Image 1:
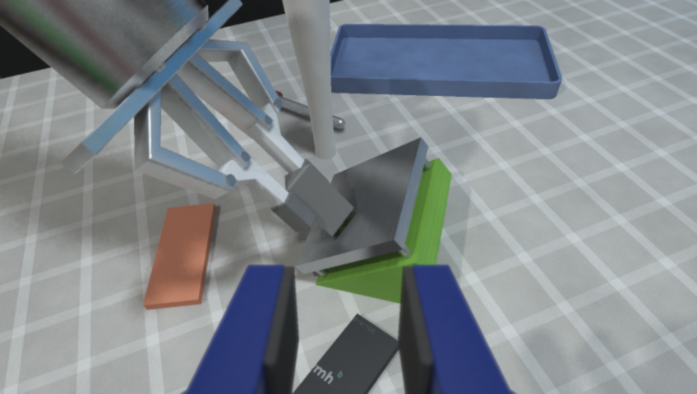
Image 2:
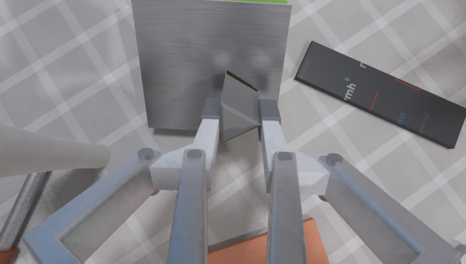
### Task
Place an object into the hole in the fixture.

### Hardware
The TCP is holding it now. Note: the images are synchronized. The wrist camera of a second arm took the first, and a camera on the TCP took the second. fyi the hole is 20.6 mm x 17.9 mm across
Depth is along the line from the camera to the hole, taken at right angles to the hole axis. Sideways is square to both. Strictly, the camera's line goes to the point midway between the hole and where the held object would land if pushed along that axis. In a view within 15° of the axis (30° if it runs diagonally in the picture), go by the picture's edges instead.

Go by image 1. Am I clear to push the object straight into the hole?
Not yet. Roll the object 2.1 degrees clockwise, as seen from its rear end. Then slide it straight in.
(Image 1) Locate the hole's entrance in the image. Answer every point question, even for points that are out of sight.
x=341, y=223
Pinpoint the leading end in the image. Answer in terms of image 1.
x=339, y=221
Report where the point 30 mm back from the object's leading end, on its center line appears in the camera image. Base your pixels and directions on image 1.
x=302, y=186
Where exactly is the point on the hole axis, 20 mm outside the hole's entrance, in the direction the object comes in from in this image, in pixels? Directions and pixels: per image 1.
x=317, y=200
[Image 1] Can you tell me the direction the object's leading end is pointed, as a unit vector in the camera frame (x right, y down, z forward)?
[0.63, 0.64, 0.45]
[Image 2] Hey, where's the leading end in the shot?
x=236, y=91
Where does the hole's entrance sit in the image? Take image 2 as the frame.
x=236, y=89
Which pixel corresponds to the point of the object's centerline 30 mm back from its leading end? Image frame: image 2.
x=235, y=116
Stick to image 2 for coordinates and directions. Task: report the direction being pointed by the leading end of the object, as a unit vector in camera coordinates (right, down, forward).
[0.03, -0.50, 0.87]
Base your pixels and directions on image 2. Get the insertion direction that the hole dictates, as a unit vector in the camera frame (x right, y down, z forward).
[0.03, -0.50, 0.87]
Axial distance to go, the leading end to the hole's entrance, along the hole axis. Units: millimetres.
1.7 mm
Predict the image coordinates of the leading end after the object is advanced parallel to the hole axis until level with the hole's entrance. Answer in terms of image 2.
x=236, y=90
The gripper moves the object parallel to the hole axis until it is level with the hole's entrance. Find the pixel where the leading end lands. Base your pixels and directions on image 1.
x=341, y=223
